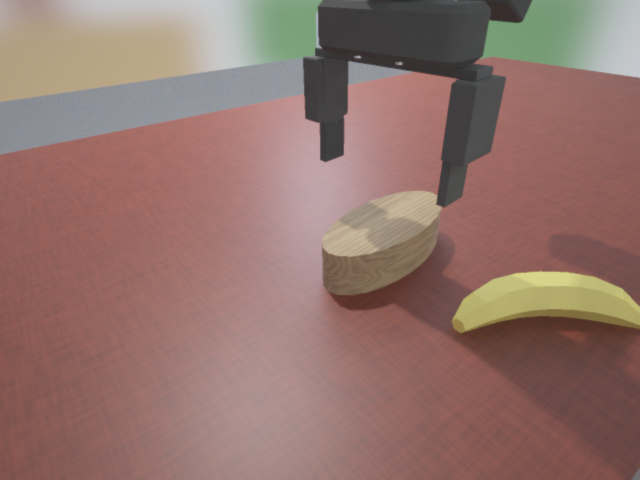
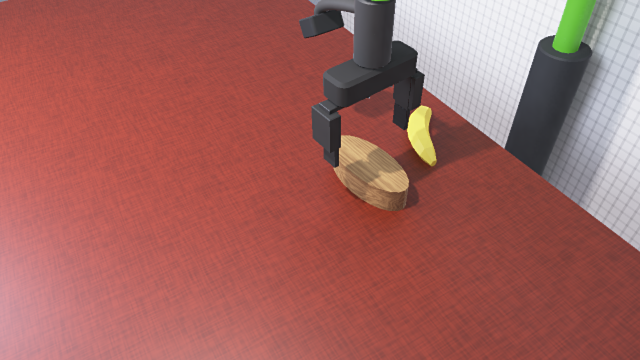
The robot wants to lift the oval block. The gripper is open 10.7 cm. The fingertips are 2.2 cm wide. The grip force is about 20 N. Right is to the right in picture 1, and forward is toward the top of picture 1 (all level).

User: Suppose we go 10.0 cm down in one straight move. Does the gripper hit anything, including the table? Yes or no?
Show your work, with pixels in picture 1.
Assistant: Path of the gripper's tip: [384, 177] to [377, 280]
Height above the table: 7.0 cm to -2.9 cm
After 7.1 cm, a finger hits the table at [440, 275].
Answer: Yes
